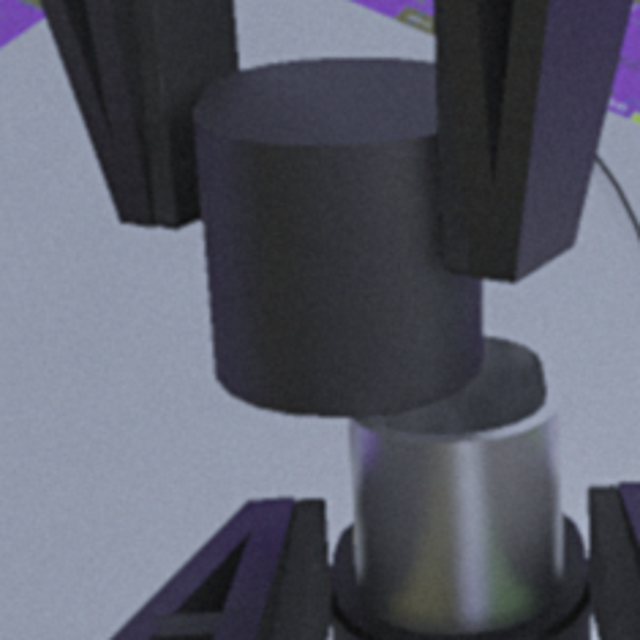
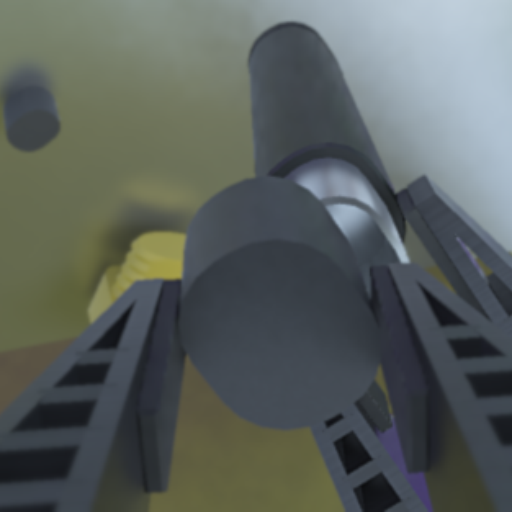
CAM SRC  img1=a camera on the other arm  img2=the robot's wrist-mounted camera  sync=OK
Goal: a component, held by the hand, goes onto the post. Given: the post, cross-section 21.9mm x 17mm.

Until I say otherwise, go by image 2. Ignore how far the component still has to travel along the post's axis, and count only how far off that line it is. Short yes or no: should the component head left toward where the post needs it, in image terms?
No
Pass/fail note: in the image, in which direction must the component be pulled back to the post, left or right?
Right
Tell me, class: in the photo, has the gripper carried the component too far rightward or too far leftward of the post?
It has carried it too far leftward.
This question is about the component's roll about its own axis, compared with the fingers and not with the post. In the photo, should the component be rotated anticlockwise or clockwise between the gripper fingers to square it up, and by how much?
It should be rotated 30° clockwise between the fingers.
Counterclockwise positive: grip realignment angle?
-30°
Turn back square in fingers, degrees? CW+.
+30°
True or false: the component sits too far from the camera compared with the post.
False
